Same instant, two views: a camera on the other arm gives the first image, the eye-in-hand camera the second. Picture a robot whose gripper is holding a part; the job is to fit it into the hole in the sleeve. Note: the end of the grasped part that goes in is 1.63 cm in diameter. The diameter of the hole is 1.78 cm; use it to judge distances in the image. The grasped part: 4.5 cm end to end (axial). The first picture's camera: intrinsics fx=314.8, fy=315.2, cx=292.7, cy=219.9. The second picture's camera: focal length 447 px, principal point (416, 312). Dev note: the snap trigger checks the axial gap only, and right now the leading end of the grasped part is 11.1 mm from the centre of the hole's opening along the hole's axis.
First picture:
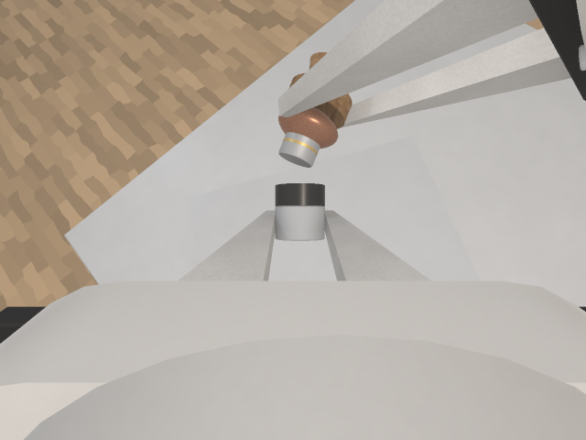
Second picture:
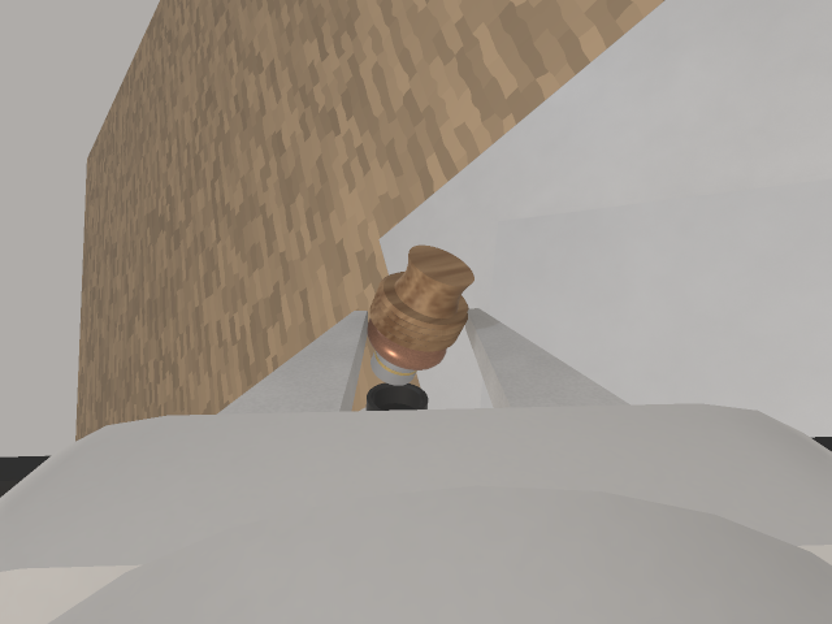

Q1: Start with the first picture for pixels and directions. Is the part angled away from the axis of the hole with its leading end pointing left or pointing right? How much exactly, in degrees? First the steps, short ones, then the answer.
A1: Leading end at (295, 160)
20 mm back along its center line: (311, 118)
If it were straight, that would be at (295, 115)
The difference has a component of 16.7 px right
At about 2.25 px/mm, that's 16.7 / 2.25 = 7.4 mm
Its back end leans asin(7.4 / 20) = 22° that way, so its leading end points left
=> 22° left

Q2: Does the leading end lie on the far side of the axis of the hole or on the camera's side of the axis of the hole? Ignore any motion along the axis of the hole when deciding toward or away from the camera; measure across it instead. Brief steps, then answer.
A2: The first picture: leading end at (295, 160), hole at (300, 185)
The second picture: leading end at (391, 369), hole at (397, 397)
Let g be the gap along the axis, d the offset away from the first picture's camera, and s the offset to the right in the first picture
s ≈ -2.2 mm
In the first picture it looks 11.1 mm out along the axis: 1.0 g - 0.09 d = 11.1
In the second picture it looks -2.5 mm across the axis (right is positive): 0.68 d + 0.73 s = -2.5
Solving: g = 11.0 mm, d = -1.3 mm
=> Camera's side
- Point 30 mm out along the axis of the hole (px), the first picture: (300, 118)
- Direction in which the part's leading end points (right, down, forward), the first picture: [-0.37, 0.93, -0.02]
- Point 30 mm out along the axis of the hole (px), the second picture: (401, 320)
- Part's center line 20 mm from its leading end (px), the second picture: (412, 326)
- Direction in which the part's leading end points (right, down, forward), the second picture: [-0.36, 0.76, 0.53]
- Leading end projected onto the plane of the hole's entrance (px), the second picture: (390, 396)
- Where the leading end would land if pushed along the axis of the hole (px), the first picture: (295, 185)

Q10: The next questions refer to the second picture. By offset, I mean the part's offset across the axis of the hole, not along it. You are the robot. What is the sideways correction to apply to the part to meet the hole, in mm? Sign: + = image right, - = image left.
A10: +2.5 mm

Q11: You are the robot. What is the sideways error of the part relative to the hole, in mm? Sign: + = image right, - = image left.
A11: -2.5 mm
